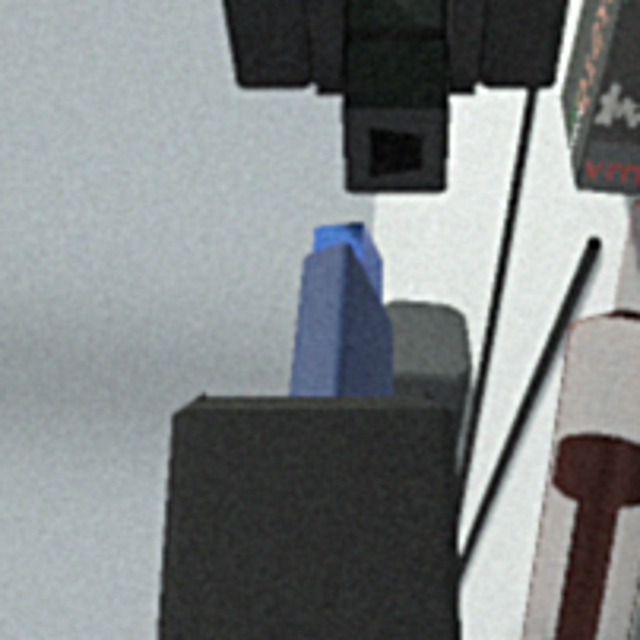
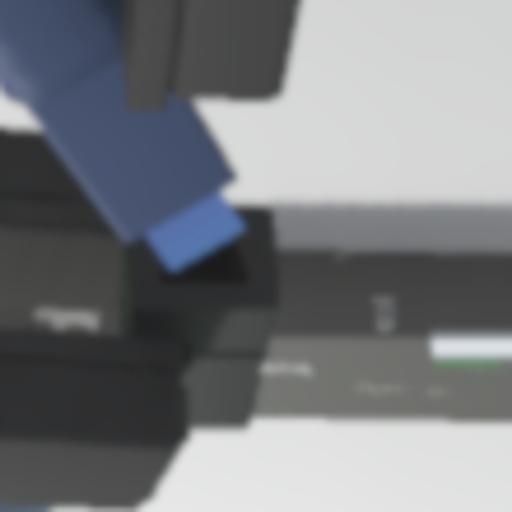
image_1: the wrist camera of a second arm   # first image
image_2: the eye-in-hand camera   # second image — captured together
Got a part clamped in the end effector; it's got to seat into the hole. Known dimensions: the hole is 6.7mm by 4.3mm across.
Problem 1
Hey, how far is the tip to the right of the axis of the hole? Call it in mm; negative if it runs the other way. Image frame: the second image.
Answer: -0.6
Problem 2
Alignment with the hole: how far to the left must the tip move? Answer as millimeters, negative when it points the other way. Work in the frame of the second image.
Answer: -0.6
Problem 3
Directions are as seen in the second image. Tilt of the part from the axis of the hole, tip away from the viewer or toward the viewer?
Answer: Away
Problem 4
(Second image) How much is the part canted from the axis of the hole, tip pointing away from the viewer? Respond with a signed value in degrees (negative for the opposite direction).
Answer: 4.7
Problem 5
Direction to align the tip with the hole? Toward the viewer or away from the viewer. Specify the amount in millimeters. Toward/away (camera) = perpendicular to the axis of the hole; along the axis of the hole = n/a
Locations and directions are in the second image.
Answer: 3.5 mm away
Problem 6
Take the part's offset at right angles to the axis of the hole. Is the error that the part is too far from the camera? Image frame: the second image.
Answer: No
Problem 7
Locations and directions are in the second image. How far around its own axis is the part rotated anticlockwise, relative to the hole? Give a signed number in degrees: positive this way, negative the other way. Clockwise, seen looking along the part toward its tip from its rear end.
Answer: 22.7
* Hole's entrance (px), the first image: [396, 152]
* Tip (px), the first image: [352, 247]
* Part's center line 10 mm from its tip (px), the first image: [347, 325]
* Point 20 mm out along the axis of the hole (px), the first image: [396, 367]
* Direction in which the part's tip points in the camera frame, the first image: [0.01, -0.59, 0.80]
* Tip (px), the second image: [198, 231]
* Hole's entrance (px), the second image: [203, 256]
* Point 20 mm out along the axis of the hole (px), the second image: [226, 116]
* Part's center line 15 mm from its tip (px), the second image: [129, 129]
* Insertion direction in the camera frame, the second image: [-0.02, 0.40, 0.92]
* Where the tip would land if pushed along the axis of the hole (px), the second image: [187, 297]
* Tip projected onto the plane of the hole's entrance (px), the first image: [354, 142]
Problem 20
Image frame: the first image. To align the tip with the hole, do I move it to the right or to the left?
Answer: Right
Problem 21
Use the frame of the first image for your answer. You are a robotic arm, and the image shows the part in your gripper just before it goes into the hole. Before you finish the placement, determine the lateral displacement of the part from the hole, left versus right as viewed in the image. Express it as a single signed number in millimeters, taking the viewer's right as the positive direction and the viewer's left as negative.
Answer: -3.3 mm
